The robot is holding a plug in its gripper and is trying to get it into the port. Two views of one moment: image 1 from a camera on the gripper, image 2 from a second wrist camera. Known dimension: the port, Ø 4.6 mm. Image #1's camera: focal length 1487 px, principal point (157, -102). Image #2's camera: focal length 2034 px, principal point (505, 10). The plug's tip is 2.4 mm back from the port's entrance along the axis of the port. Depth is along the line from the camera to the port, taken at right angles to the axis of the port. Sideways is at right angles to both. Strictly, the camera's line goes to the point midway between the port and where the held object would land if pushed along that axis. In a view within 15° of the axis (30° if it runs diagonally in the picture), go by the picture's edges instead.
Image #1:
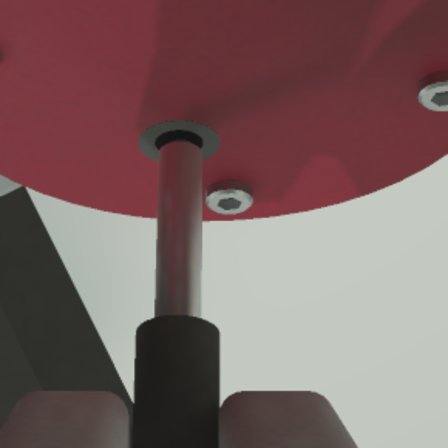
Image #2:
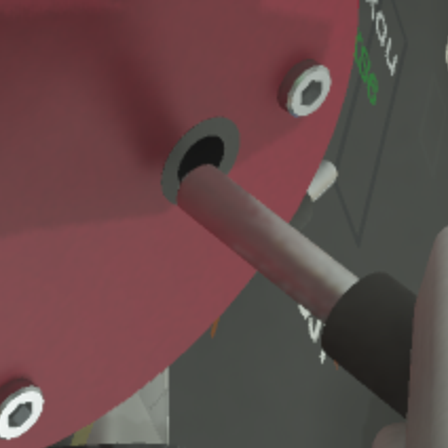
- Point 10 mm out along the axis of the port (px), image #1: (179, 238)
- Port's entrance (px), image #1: (179, 142)
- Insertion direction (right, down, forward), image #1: [0.00, -0.75, 0.66]
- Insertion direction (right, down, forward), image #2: [-0.73, -0.45, 0.52]

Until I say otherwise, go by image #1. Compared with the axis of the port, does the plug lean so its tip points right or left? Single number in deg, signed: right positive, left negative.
1
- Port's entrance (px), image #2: (200, 161)
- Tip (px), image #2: (192, 183)
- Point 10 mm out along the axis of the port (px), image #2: (289, 227)
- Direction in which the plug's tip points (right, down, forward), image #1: [0.02, -0.75, 0.66]

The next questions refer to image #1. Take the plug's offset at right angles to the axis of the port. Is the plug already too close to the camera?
Yes
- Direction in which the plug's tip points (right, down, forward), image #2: [-0.72, -0.47, 0.51]
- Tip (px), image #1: (180, 147)
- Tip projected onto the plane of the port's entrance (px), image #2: (172, 167)
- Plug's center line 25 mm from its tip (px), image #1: (176, 415)
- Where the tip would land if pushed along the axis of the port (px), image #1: (180, 125)
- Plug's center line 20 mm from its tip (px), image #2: (378, 330)

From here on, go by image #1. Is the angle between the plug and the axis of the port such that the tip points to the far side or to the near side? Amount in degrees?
0 deg

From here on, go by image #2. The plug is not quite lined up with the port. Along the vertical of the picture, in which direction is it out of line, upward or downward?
Downward

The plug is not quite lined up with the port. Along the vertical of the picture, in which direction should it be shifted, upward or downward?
Upward
